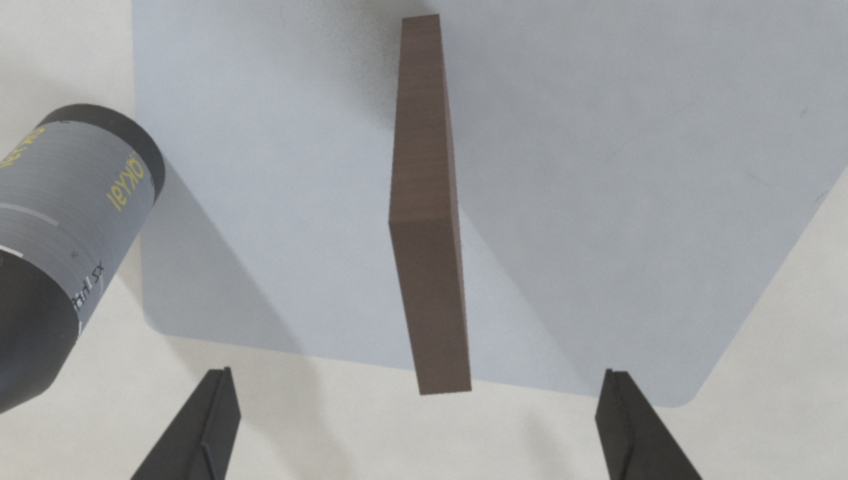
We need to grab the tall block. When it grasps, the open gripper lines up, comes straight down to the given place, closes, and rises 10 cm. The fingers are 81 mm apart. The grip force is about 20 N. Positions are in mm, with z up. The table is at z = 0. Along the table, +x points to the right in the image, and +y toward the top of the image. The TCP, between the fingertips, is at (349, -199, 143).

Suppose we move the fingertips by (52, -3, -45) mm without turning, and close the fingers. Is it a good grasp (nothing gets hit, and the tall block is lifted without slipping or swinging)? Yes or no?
No
